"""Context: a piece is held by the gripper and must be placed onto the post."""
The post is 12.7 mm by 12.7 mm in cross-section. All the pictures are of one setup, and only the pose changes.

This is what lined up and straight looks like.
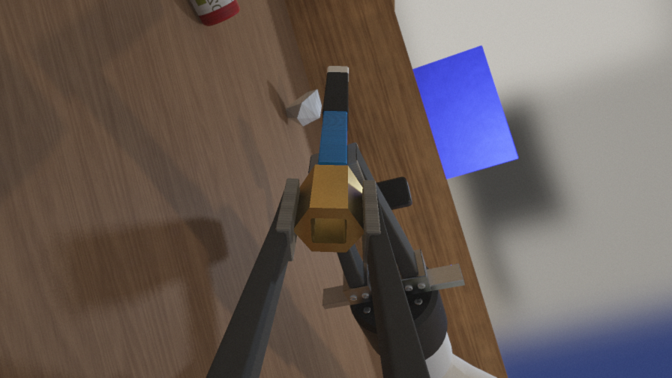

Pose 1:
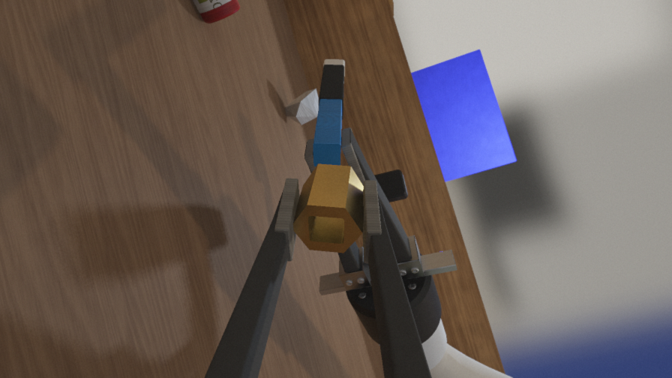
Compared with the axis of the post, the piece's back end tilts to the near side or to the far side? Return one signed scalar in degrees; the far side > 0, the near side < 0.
0
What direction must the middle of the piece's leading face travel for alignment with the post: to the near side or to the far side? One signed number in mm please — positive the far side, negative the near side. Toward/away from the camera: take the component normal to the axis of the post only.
-2.4
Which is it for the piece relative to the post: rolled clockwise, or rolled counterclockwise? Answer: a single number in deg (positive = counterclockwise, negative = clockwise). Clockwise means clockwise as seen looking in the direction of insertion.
0
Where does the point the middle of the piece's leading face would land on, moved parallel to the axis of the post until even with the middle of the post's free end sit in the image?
(335, 160)
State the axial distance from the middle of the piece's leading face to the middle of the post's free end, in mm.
20.4 mm

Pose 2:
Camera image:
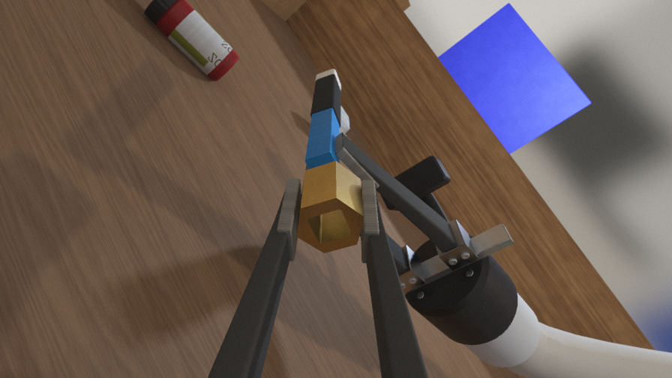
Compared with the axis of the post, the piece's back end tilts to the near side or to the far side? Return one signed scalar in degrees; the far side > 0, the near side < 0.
-3
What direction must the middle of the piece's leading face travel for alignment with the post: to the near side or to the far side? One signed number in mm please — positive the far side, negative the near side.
-0.2
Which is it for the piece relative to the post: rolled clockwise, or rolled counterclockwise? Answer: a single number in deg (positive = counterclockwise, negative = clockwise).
0
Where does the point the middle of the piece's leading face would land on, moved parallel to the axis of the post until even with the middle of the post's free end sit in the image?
(330, 167)
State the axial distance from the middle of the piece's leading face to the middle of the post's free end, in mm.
15.3 mm

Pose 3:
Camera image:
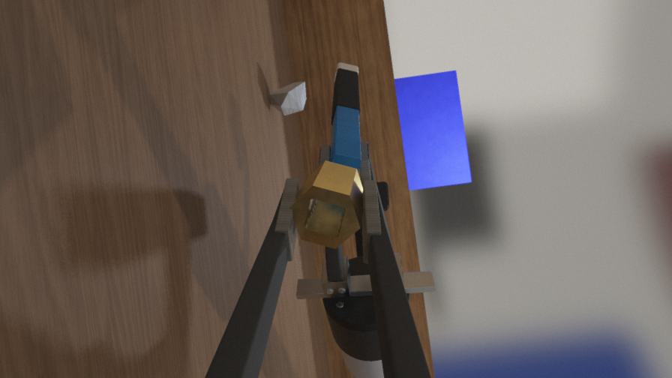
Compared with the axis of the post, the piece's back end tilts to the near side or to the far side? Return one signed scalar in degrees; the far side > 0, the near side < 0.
-15
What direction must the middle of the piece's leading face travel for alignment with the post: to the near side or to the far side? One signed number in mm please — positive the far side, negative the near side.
-0.9
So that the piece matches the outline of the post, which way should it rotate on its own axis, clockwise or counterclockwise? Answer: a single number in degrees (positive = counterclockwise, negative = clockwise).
-1
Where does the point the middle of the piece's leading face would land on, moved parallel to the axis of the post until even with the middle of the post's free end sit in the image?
(336, 169)
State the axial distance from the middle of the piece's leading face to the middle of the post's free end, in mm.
14.1 mm
